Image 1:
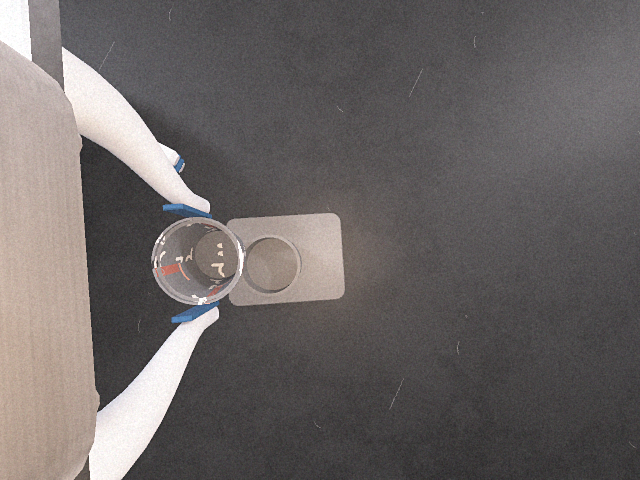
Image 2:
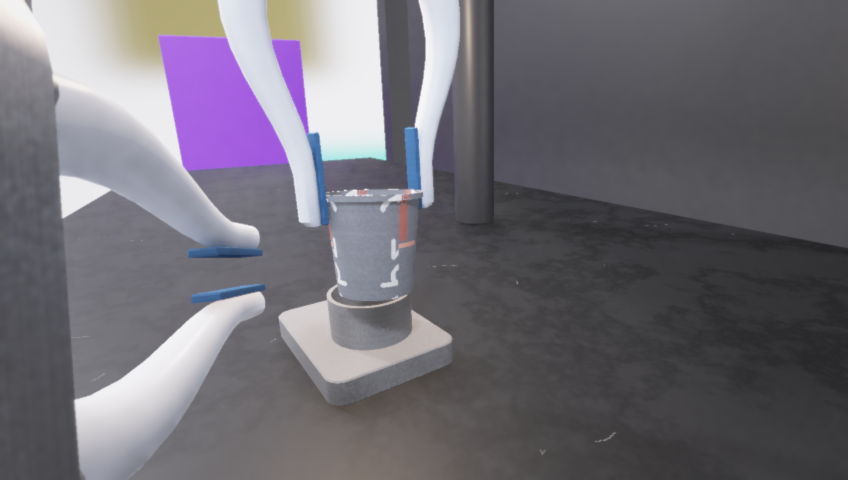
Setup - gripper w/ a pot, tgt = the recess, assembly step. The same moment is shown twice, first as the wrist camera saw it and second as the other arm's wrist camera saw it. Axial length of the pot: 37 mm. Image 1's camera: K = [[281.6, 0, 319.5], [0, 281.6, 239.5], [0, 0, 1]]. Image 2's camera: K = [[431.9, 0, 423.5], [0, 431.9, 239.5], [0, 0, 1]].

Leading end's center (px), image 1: (220, 254)
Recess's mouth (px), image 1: (269, 265)
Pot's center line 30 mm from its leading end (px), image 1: (203, 259)
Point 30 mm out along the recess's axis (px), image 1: (259, 268)
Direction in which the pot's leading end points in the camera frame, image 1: [-0.10, -0.03, 0.99]
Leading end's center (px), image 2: (376, 289)
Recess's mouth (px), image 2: (369, 290)
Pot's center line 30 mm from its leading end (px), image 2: (373, 212)
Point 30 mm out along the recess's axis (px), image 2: (364, 226)
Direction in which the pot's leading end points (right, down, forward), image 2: [0.02, 0.98, 0.17]
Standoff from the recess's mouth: 10.8 mm
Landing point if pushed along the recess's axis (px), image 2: (378, 315)
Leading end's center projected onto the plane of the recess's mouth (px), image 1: (226, 254)
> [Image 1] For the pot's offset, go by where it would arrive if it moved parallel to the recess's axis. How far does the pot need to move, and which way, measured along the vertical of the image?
6.7 mm toward the bottom
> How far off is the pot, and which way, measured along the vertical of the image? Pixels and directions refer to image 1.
6.7 mm toward the top
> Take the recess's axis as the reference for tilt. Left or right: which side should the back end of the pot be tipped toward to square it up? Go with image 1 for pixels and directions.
Left
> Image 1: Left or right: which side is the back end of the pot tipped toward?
Right
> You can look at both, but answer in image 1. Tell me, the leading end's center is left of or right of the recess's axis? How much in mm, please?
Left, 25.8 mm
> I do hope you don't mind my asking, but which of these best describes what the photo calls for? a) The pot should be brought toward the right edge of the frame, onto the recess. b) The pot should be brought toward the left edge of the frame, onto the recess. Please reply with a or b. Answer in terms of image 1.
a
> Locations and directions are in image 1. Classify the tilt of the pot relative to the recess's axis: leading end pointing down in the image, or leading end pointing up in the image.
Up
